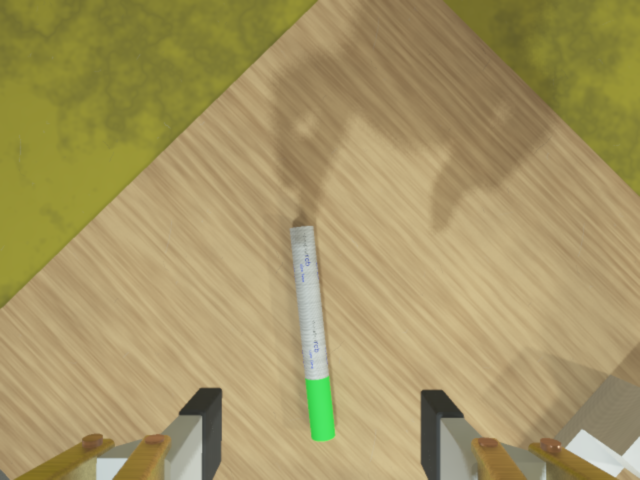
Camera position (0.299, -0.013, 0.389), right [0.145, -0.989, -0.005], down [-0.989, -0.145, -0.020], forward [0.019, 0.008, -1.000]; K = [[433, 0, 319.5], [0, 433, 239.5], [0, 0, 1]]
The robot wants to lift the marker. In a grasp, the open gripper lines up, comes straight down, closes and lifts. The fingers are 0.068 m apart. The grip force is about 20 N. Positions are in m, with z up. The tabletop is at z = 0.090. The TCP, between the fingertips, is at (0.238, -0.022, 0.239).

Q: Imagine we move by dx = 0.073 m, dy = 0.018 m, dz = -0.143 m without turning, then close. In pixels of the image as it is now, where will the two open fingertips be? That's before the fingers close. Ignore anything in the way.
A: (260, 228) and (361, 228)

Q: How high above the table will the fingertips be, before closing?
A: 0.006 m

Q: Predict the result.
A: It's held firmly, and lifts cleanly.

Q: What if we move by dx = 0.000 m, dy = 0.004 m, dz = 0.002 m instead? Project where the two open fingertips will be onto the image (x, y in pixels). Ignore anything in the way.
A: (208, 425) and (408, 427)

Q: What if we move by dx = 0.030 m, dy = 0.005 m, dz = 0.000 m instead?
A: (222, 336) and (419, 337)

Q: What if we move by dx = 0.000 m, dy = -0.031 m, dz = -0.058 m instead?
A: (314, 385) and (457, 386)

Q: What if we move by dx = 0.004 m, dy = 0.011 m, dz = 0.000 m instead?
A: (191, 407) and (389, 409)
